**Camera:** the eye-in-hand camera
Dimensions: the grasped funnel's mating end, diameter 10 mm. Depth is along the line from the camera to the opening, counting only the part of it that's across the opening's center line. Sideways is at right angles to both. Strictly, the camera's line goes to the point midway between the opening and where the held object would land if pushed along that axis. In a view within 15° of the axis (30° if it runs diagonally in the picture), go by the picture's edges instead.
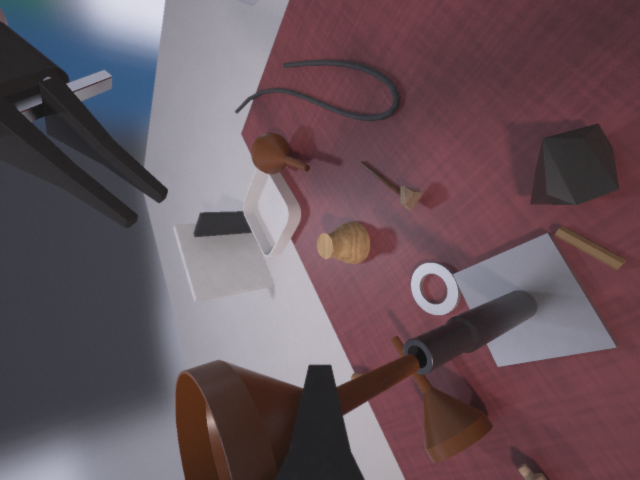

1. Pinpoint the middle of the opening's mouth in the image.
(417, 356)

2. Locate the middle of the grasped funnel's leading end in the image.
(411, 363)

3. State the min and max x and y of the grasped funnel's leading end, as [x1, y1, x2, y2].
[404, 354, 419, 372]

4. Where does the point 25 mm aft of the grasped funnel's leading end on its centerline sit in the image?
(373, 383)

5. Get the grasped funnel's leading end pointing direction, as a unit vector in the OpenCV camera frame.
[0.79, -0.09, 0.61]

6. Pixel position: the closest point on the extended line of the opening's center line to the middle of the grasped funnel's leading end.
(402, 363)

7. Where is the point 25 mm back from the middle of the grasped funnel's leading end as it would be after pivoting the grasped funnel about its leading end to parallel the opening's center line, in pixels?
(373, 382)

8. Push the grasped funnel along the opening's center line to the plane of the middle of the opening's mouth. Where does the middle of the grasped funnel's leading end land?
(425, 355)

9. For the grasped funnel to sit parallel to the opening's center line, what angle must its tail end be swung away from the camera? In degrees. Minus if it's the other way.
-1

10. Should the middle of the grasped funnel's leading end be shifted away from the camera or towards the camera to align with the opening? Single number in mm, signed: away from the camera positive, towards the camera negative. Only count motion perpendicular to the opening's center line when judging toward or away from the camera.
5.2

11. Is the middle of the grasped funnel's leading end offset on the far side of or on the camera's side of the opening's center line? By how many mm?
5.2 mm to the camera's side
